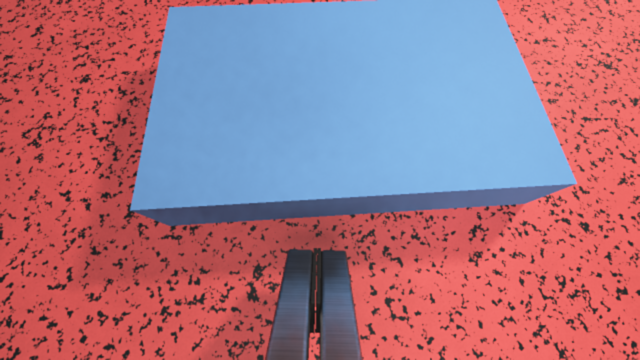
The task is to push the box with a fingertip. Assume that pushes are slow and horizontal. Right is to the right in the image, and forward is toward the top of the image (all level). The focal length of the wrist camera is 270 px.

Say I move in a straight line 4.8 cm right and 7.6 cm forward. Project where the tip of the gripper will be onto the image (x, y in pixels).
(411, 104)

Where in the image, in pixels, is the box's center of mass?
(343, 103)

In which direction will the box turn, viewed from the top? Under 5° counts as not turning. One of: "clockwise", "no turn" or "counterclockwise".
counterclockwise
